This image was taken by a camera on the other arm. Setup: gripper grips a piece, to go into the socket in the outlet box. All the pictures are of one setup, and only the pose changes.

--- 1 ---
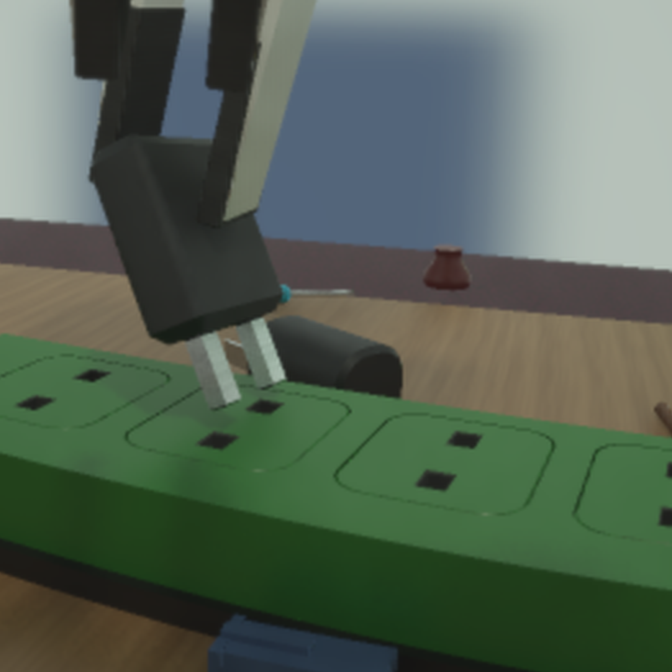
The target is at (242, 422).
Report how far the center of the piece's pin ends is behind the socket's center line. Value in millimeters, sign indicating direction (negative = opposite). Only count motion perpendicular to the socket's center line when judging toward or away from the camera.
6.3

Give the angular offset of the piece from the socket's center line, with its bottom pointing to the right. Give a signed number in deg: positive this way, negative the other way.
22

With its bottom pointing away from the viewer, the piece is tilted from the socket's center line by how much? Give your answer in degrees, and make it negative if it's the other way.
-17

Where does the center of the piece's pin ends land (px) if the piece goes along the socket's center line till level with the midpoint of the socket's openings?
(250, 412)

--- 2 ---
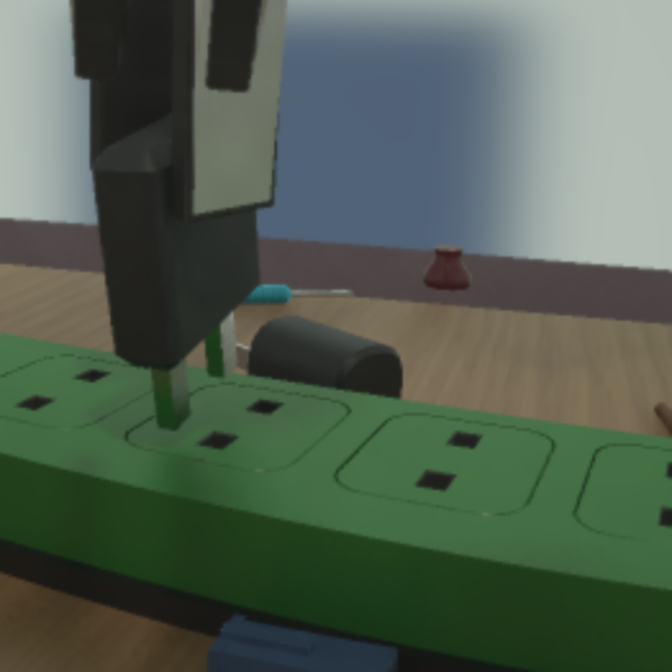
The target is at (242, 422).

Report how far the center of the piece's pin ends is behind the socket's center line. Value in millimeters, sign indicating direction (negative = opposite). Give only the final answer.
0.1

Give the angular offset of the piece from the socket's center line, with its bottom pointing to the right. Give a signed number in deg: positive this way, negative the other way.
5

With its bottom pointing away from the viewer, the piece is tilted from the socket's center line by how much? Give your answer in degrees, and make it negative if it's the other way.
10

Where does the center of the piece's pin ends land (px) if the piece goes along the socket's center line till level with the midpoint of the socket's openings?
(199, 421)

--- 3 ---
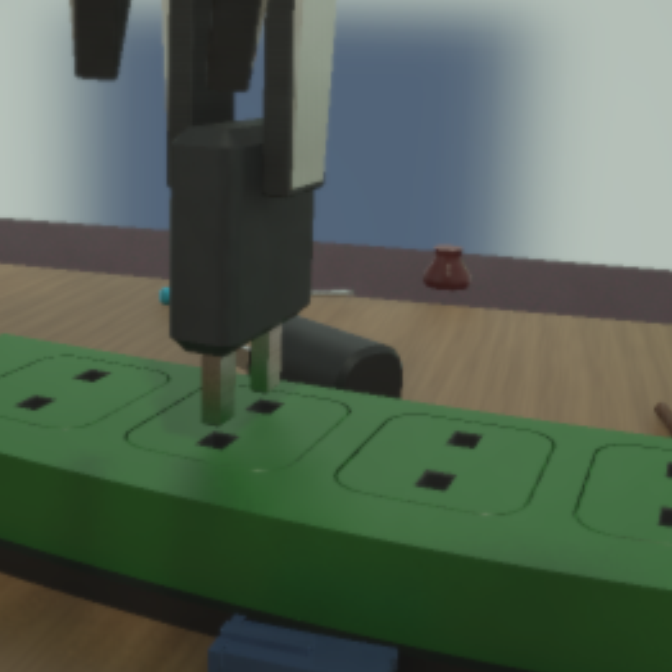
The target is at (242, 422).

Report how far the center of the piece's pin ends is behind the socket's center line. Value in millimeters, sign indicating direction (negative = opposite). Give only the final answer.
0.0

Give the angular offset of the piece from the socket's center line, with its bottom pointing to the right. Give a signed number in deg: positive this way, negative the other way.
0

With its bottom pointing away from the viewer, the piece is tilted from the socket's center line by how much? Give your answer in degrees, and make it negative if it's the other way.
0

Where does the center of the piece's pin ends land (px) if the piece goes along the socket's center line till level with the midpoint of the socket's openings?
(242, 422)

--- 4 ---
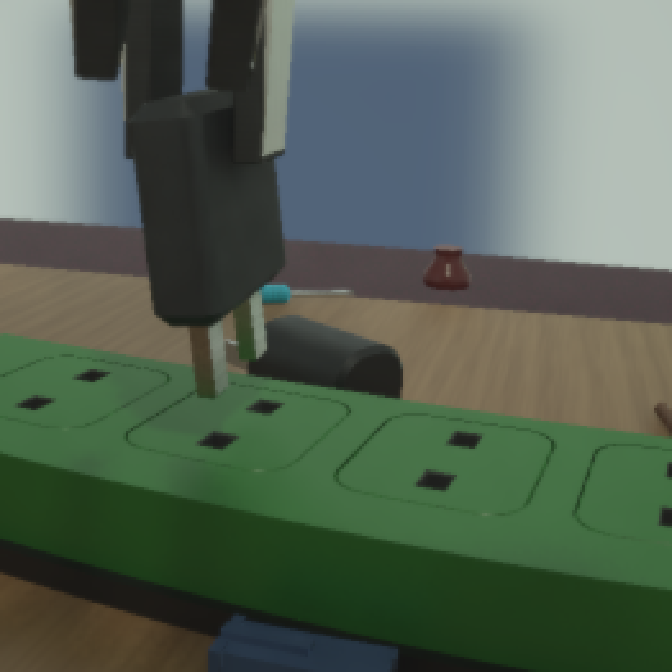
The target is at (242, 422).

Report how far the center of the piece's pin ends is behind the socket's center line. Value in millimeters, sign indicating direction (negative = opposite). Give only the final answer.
0.9

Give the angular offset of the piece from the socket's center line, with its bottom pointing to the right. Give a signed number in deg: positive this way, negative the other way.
7

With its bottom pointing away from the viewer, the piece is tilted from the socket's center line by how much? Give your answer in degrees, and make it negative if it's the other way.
1

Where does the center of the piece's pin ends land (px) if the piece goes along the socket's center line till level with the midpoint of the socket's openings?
(233, 421)

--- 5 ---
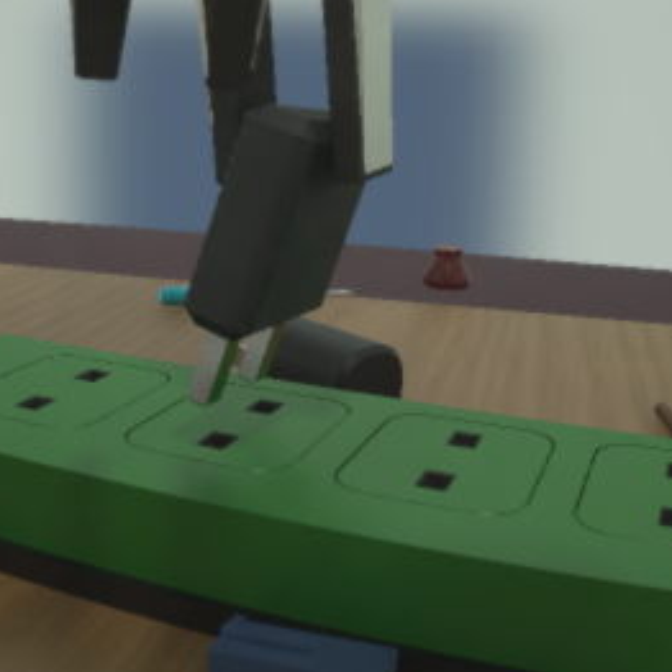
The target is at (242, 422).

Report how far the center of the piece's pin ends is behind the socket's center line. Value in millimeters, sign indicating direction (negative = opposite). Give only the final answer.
-4.6

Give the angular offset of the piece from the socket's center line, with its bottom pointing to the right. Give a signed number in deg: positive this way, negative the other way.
-17

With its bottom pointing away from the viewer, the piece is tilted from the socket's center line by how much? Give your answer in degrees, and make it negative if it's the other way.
3

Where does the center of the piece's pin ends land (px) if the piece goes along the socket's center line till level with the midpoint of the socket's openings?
(227, 430)

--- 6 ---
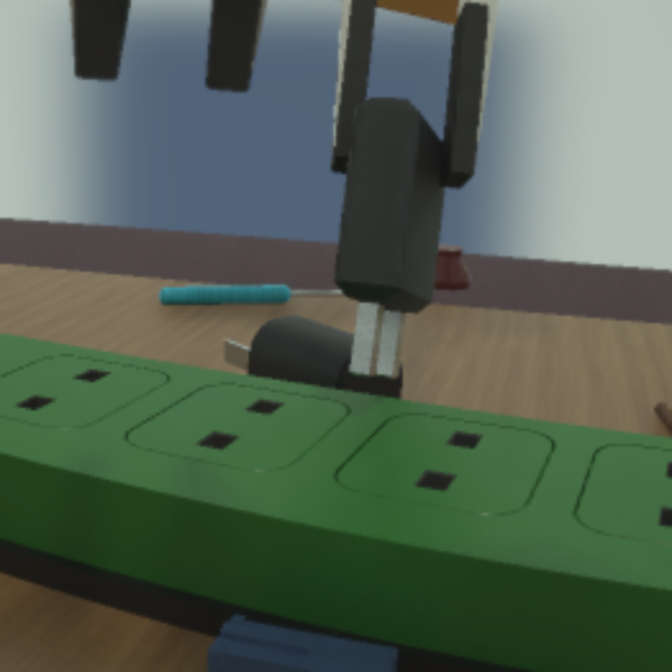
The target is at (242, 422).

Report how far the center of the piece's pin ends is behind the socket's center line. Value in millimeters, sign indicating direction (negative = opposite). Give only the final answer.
14.6

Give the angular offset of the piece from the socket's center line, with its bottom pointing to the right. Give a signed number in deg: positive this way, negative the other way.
-5

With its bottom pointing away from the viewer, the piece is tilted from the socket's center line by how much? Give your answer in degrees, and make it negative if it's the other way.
-16

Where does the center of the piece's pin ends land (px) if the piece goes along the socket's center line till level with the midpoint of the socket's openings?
(373, 404)

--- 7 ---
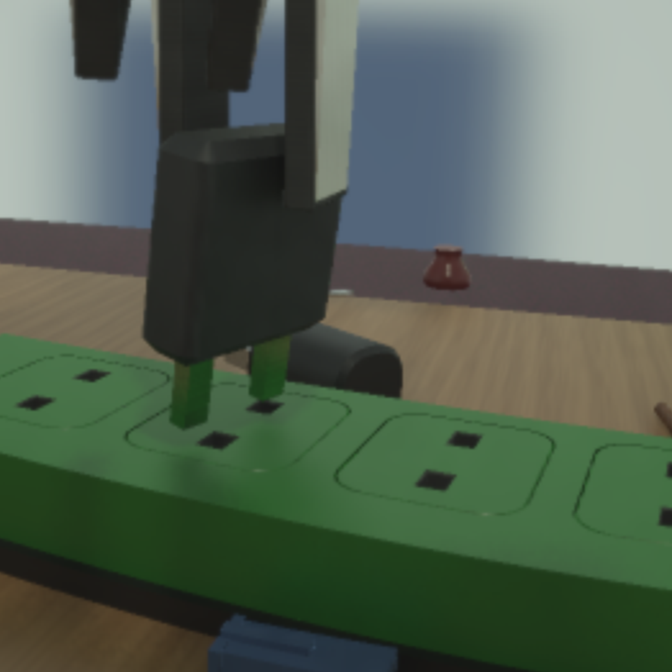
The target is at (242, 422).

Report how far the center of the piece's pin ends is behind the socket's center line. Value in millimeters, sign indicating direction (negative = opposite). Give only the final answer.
-2.7

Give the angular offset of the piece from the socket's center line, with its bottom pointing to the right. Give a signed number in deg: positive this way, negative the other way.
-5

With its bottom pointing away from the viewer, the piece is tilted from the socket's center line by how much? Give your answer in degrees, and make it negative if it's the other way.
6

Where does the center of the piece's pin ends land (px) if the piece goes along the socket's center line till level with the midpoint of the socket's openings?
(228, 427)

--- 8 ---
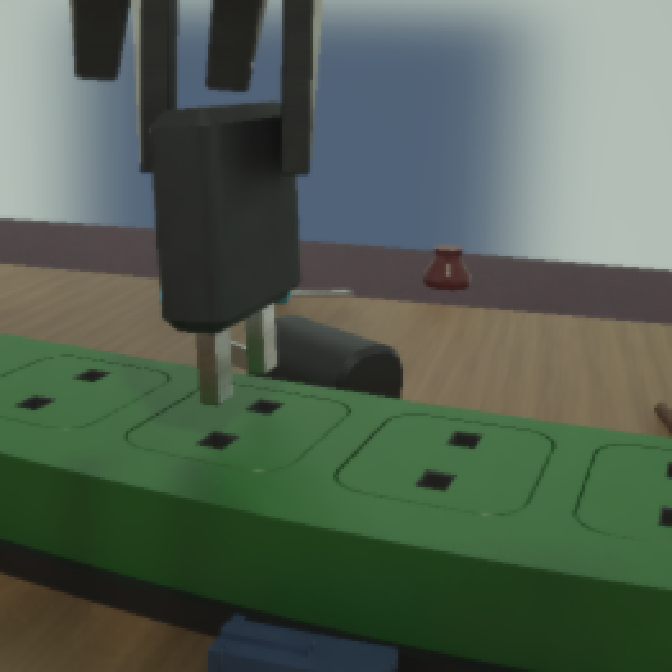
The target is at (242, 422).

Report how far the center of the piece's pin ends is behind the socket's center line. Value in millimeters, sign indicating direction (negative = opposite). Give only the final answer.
2.5

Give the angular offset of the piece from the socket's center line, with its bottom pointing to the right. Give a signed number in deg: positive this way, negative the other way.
4

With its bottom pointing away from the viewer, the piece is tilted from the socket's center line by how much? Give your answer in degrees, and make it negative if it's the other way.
-2

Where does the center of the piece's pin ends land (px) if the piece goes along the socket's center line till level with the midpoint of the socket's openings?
(240, 418)
